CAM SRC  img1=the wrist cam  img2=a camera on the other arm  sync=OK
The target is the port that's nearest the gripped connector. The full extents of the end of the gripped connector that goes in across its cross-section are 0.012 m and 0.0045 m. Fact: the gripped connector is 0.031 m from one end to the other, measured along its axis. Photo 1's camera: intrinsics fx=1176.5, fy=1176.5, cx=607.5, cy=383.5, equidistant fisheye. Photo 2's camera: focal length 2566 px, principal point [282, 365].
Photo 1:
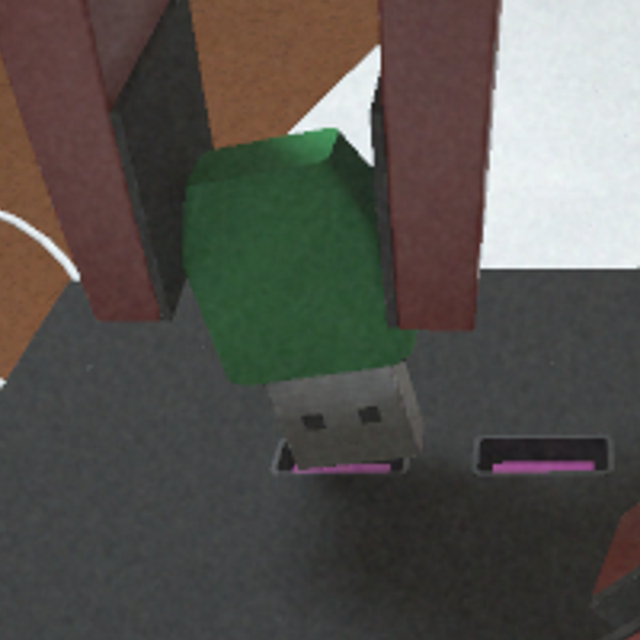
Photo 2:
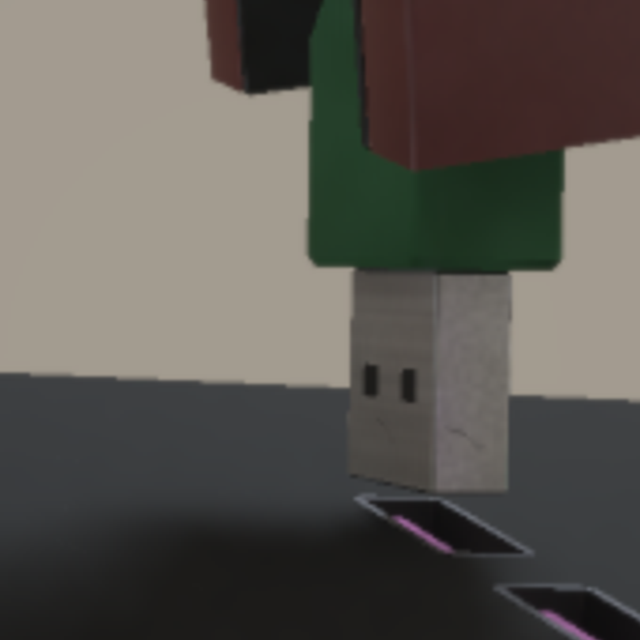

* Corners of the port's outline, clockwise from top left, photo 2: [360, 498], [437, 500], [527, 554], [445, 552]
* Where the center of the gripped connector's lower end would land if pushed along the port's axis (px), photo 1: [365, 472]
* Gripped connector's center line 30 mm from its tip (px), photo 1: [266, 168]
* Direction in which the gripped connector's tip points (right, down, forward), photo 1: [0.14, 0.78, 0.62]
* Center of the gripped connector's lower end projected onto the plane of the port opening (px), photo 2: [418, 536]
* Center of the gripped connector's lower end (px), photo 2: [424, 485]
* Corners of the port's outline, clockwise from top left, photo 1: [284, 440], [407, 439], [401, 472], [275, 472]
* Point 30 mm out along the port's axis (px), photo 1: [299, 175]
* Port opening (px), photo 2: [441, 525]
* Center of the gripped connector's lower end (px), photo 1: [361, 449]
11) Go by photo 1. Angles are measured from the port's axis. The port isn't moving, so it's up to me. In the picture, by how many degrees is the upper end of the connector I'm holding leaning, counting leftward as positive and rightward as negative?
9°
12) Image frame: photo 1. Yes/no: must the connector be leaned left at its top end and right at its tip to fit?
no
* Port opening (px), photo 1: [341, 455]
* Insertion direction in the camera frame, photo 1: [-0.01, 0.81, 0.59]
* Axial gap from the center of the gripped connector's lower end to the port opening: 3 mm
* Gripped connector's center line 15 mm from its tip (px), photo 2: [430, 214]
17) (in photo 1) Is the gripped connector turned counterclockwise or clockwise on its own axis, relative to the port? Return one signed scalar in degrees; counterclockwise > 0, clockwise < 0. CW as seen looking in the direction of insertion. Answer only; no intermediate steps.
0
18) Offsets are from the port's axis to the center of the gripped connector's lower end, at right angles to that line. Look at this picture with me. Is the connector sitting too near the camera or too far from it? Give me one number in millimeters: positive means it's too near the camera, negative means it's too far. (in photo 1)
+3 mm
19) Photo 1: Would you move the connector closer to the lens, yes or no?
No
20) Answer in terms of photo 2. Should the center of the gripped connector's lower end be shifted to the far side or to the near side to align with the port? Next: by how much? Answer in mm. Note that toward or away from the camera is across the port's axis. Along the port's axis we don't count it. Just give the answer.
Far side, 4 mm
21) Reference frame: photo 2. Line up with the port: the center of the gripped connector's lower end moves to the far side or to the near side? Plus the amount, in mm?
Far side, 4 mm
